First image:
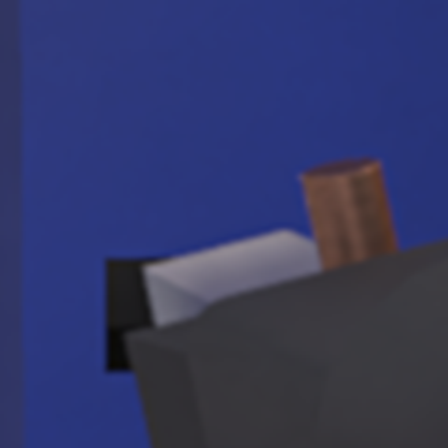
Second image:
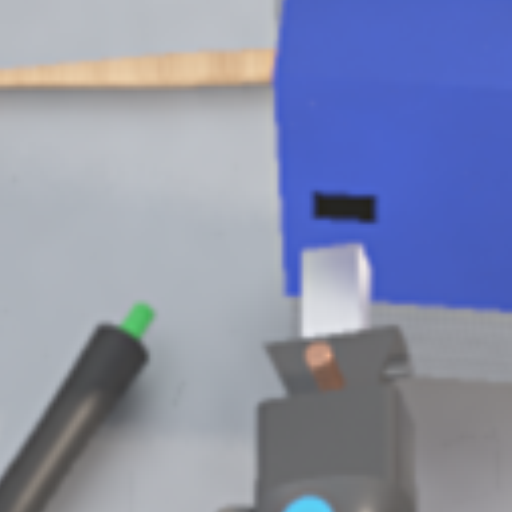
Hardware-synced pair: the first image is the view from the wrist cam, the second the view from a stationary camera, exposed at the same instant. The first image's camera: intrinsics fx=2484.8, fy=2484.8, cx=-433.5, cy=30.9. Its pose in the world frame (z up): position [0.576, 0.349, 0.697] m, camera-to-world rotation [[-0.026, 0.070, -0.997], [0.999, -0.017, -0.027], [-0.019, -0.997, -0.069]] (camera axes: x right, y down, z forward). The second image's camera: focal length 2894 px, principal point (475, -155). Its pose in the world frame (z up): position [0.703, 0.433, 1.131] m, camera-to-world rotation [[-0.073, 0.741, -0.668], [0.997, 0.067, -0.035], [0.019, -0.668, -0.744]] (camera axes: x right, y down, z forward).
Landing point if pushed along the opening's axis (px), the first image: (181, 267)
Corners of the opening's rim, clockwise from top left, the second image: (311, 191), (376, 196), (376, 223), (312, 219)
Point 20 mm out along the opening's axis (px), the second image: (333, 294)

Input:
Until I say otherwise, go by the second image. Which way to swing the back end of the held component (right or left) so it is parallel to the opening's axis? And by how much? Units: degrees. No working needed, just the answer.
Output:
Left, 6 degrees

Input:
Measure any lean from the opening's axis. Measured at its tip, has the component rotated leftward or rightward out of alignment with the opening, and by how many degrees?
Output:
Leftward, 6°

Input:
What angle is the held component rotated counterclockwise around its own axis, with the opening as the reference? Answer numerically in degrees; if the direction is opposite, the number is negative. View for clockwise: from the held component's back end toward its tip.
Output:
13

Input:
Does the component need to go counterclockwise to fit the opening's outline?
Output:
No

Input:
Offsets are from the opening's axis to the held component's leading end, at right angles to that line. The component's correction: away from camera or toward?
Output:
Away from the camera.

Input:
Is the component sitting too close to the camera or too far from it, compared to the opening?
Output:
Too close

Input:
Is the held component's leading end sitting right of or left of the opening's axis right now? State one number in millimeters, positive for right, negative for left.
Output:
0
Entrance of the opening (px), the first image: (182, 314)

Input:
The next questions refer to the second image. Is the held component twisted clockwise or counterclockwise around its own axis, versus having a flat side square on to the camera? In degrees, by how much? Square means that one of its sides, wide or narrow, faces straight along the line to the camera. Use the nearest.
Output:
Unclear from this view: probably between 5 degrees clockwise and 25 degrees counterclockwise. A closer look or another angle would help.
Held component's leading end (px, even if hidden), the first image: (223, 298)
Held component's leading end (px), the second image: (335, 257)
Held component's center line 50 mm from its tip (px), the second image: (336, 491)
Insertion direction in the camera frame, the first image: [0.03, -0.07, 1.00]
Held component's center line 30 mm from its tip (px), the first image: (388, 382)
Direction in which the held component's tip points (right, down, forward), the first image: [-0.08, -0.07, 0.99]
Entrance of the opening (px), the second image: (344, 207)
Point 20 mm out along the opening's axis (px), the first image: (243, 365)
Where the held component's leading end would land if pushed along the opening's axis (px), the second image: (343, 196)
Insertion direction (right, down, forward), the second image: [0.07, -0.74, 0.67]

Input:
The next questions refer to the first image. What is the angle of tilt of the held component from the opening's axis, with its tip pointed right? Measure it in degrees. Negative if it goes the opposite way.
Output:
-6

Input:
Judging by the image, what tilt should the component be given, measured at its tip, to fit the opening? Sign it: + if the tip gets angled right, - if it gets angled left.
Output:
6°
